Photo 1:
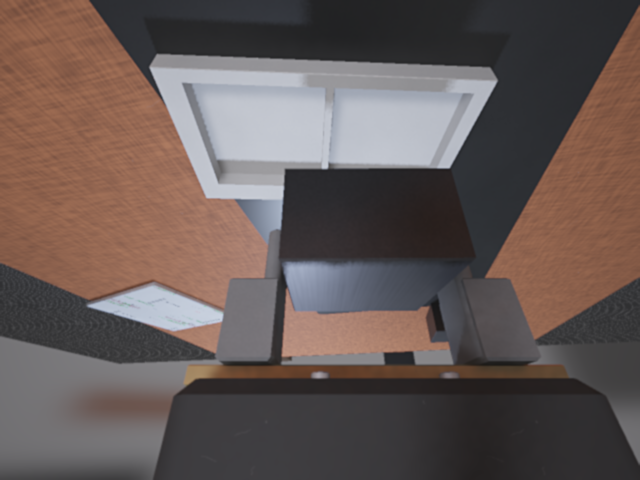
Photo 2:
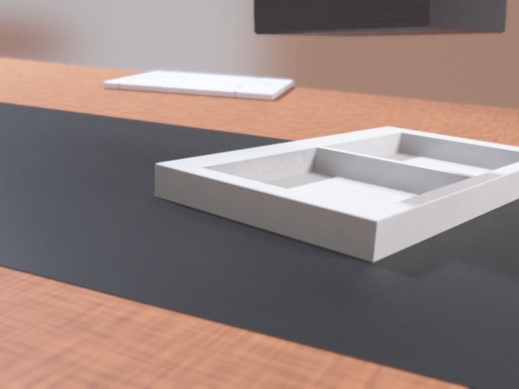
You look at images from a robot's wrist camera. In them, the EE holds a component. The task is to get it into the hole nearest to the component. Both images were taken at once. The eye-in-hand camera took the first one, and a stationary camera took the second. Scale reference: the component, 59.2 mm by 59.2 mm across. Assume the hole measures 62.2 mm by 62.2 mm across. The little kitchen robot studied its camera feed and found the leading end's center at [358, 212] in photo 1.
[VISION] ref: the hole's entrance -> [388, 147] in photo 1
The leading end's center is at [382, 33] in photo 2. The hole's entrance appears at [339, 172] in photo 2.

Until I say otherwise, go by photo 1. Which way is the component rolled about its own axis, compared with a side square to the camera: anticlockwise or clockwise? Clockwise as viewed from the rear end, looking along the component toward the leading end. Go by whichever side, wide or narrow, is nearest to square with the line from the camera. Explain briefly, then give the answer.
Across its leading end, its midline runs from [293, 213] to [422, 212]
Square to the camera, that would run from [295, 218] to [425, 206]
So it's rolled about 9° clockwise
=> Clockwise

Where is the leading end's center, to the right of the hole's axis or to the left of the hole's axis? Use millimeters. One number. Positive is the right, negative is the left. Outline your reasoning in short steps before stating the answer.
Leading end at [358, 212], hole at [388, 147]
Gap along the axis ≈ 43.6 mm
Pushed straight in, it lands at [352, 147]
Its miss has a component of 35.7 px to the left
Scale that way ≈ 1.94 px/mm
Offset = 35.7 / 1.94 = 18.4 mm
=> -18.4

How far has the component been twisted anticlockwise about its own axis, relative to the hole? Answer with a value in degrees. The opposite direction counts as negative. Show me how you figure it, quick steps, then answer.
Across its leading end, its midline runs from [293, 213] to [422, 212]
Matched to the hole, that would run from [293, 211] to [421, 213]
So it's rolled about 2° anticlockwise
=> 2

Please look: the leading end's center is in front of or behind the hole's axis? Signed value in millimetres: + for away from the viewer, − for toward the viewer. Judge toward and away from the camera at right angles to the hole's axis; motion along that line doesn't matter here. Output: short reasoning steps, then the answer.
Photo 1: leading end at [358, 212], hole at [388, 147]
Photo 2: leading end at [382, 33], hole at [339, 172]
Let g be the gap along the axis, d the offset away from photo 1's camera, and s the offset to the right in photo 1
s ≈ -18.4 mm
In photo 1 it looks 23.9 mm out along the axis: 0.66 g + 0.75 d + 0.06 s = 23.9
In photo 2 it looks 46.0 mm out along the axis: 0.98 g + 0.06 d - 0.2 s = 46.0
Solving: g = 43.5 mm, d = -4.9 mm
=> -4.9

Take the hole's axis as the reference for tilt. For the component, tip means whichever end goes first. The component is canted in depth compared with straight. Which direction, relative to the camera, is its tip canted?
Toward the camera

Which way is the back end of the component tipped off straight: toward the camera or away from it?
The back end is tipped away from the camera.

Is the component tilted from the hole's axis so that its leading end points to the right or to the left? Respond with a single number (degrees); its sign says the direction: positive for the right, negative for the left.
1

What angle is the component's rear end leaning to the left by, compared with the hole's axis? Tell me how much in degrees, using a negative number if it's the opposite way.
1

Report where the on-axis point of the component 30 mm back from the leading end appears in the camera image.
[363, 275]

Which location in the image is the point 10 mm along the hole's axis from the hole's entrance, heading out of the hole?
[390, 161]

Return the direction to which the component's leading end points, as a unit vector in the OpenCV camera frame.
[-0.01, -0.88, 0.47]

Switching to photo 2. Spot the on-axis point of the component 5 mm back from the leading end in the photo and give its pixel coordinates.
[382, 17]

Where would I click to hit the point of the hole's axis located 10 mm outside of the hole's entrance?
[341, 141]

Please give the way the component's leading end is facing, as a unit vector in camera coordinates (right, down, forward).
[0.01, 0.98, 0.21]

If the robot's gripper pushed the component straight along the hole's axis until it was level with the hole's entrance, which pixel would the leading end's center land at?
[369, 164]

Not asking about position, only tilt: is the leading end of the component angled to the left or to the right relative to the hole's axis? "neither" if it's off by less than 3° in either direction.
Right

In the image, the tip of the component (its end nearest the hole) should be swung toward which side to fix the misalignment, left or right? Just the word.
left
